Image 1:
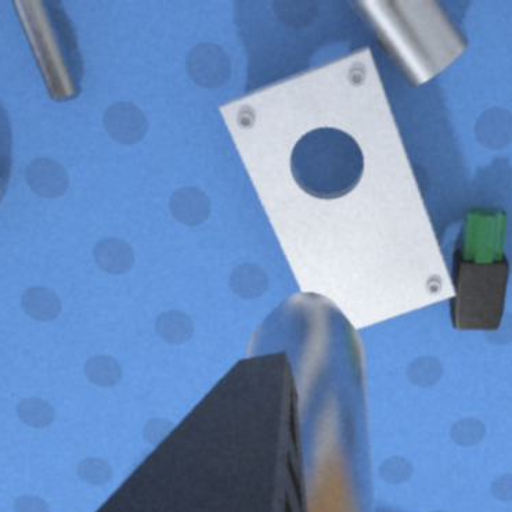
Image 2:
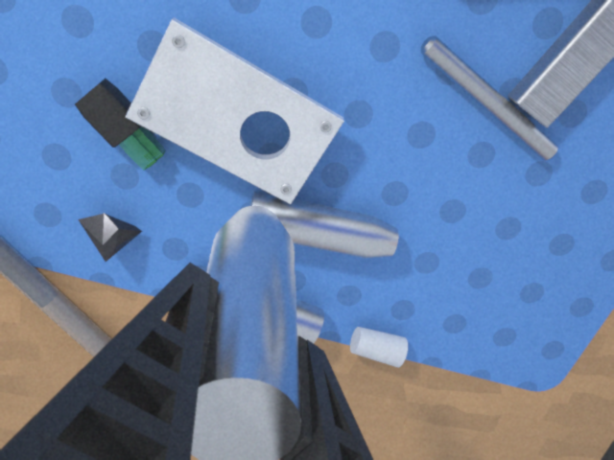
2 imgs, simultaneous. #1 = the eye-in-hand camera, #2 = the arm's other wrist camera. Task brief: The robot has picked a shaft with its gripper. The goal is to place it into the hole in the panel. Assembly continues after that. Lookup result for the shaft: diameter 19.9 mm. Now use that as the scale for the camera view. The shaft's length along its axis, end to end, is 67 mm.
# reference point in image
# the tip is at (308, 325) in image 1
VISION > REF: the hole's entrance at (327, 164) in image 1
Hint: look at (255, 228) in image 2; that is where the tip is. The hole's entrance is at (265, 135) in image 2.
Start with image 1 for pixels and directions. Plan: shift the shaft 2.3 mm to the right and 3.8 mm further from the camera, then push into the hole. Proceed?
No. That move goes the wrong way. Move the shaft 2.3 mm to the right and 3.8 mm nearer to the camera. Then push it straight in.
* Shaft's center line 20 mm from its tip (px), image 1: (304, 383)
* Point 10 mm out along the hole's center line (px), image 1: (326, 175)
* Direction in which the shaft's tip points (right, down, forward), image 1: [-0.04, -0.46, 0.88]
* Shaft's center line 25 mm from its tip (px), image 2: (250, 280)
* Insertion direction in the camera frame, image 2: [-0.04, -0.46, 0.88]
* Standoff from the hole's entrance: 89.1 mm
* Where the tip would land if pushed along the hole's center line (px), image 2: (264, 125)
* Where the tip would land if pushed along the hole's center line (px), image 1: (318, 177)
